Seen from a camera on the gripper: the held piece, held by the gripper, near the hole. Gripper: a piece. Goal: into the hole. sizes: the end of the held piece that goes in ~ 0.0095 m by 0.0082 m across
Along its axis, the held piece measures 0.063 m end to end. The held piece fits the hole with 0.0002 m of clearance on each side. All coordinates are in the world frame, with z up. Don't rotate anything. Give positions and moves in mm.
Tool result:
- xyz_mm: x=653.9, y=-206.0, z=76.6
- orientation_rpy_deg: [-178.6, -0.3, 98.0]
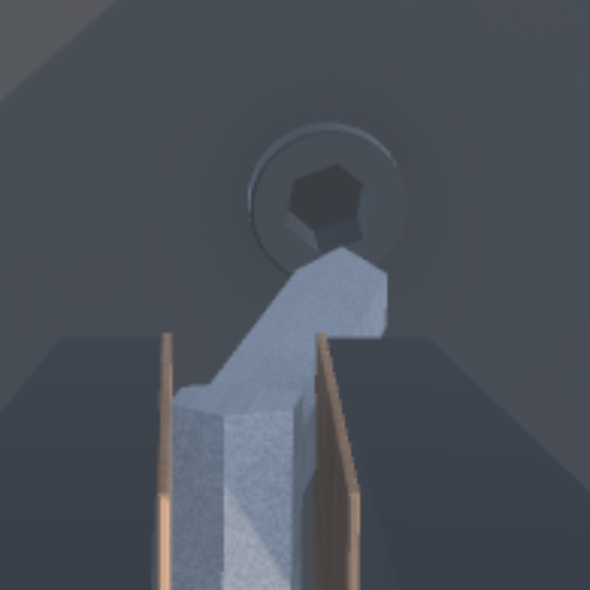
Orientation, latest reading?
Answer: [-178.6, -0.3, 98.0]
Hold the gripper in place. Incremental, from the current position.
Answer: x=0.0, y=0.0, z=0.0
